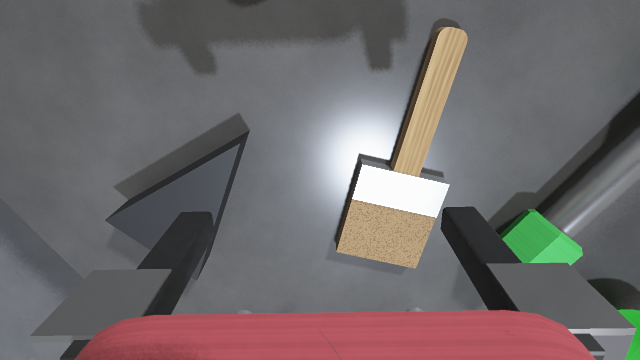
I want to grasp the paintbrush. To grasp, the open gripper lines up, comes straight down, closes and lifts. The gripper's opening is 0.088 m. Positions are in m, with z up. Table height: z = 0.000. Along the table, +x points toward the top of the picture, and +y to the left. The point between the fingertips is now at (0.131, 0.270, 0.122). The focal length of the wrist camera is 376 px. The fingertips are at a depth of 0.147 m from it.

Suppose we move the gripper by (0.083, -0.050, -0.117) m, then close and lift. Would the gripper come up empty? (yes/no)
yes
